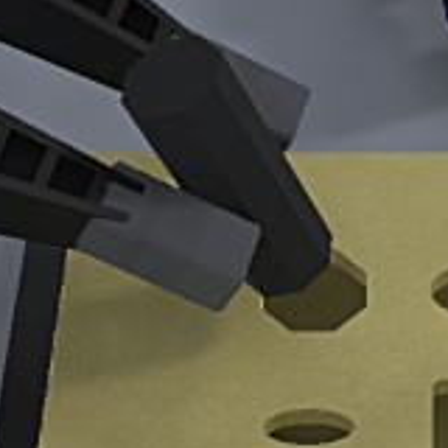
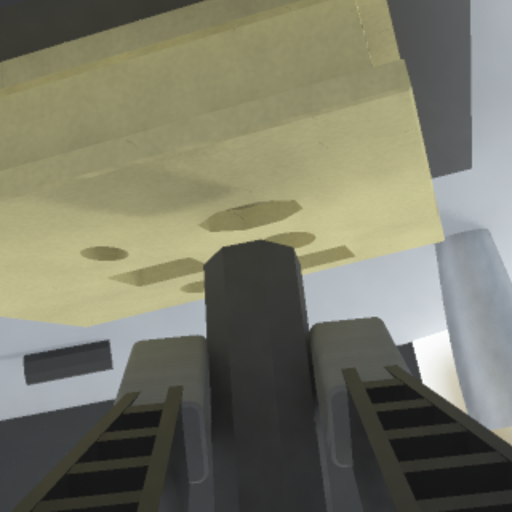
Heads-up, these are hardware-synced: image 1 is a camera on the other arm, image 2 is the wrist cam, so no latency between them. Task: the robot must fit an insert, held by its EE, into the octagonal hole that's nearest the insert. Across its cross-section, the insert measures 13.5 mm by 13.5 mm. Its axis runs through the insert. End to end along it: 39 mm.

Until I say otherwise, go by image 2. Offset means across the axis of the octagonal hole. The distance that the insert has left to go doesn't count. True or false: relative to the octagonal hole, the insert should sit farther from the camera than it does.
True
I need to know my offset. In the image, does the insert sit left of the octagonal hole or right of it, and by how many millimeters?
Left of it, 1 mm
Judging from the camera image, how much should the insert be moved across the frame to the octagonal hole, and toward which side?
1 mm toward the right
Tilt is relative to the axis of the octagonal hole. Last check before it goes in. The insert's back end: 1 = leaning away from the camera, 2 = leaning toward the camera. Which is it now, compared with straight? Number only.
2
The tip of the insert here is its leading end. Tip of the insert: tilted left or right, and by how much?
Right by 5°
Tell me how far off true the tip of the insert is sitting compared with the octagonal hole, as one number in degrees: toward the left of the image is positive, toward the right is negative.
-5°
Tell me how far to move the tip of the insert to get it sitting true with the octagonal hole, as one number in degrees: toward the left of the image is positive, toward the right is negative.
5°
